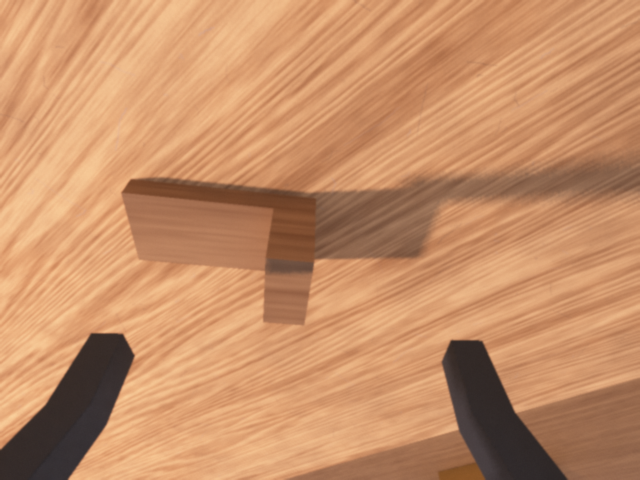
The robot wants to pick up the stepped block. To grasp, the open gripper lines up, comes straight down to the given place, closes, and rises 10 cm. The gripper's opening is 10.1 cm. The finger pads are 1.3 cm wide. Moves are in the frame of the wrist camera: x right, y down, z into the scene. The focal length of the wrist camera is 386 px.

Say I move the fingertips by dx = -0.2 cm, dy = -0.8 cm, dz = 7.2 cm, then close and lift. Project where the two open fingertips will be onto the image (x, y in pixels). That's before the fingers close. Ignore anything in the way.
(196, 291) and (396, 295)

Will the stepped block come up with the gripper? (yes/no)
no

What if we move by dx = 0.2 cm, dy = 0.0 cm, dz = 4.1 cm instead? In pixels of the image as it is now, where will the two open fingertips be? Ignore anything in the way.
(181, 319) and (419, 323)

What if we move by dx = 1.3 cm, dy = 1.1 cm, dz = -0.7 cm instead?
(159, 387) and (495, 393)

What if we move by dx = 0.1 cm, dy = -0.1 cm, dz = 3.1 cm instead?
(169, 322) and (422, 327)
